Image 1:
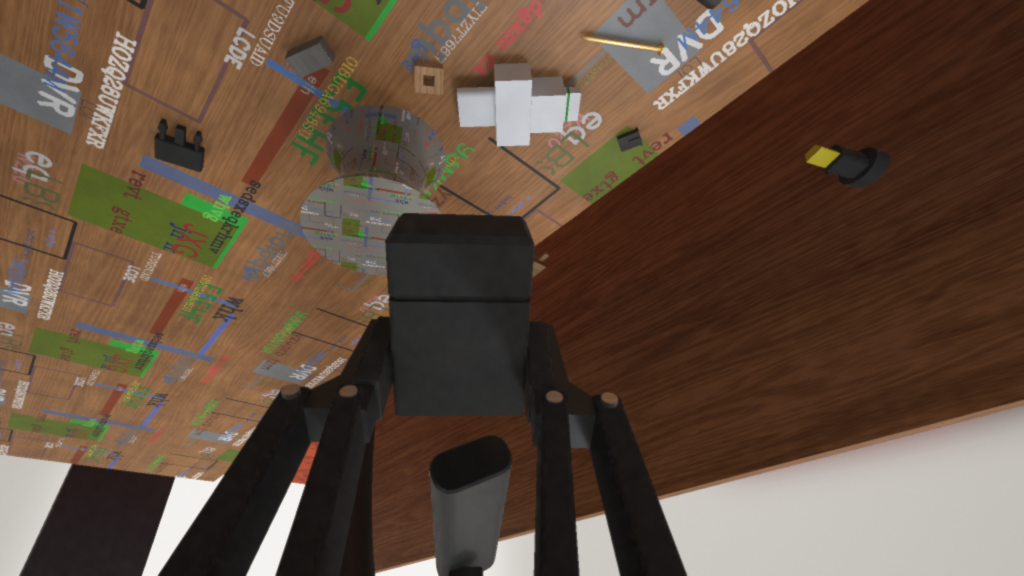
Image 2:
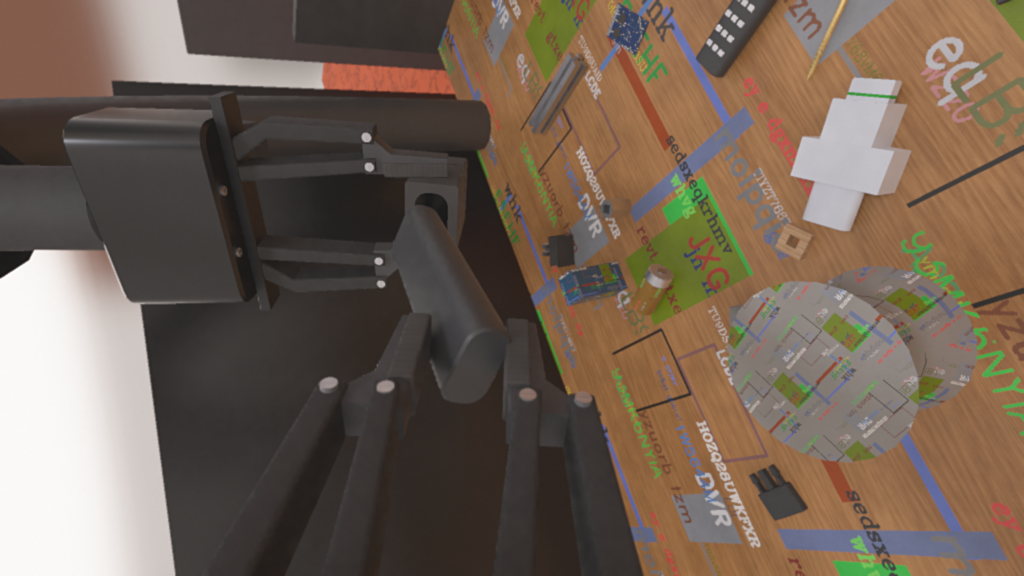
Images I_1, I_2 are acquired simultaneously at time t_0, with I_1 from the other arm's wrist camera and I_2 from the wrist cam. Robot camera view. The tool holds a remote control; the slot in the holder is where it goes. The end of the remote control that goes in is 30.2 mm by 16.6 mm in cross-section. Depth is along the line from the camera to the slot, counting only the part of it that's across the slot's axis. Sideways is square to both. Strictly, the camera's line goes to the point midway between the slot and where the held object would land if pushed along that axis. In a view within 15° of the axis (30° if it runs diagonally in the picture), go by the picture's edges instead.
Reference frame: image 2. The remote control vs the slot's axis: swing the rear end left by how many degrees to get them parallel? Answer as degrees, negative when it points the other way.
20

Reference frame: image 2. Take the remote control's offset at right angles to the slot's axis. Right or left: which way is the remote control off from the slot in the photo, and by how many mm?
Left, 4.9 mm

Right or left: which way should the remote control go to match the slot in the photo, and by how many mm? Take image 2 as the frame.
Right, 4.9 mm

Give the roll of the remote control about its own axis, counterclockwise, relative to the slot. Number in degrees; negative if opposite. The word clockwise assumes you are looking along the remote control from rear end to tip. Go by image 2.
-22

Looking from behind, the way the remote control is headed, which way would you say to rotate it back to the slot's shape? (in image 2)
Counterclockwise.

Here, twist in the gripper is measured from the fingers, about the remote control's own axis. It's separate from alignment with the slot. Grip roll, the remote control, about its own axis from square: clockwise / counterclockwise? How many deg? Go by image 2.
24 deg clockwise

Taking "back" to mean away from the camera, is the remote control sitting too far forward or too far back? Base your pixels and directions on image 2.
too far forward
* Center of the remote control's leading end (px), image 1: (471, 461)
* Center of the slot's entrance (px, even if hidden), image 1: (460, 390)
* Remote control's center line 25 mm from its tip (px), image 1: (469, 492)
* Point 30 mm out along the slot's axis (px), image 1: (460, 458)
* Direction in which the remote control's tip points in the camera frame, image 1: [0.08, -0.73, -0.68]
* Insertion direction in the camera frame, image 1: [0.05, -0.92, -0.38]
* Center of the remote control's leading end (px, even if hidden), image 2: (415, 233)
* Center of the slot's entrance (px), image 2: (431, 221)
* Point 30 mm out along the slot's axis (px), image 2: (422, 243)
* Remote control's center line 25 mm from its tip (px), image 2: (425, 256)
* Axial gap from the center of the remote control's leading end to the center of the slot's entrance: 28.2 mm
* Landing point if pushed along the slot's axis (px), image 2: (424, 213)
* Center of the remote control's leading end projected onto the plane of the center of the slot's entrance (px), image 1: (472, 396)
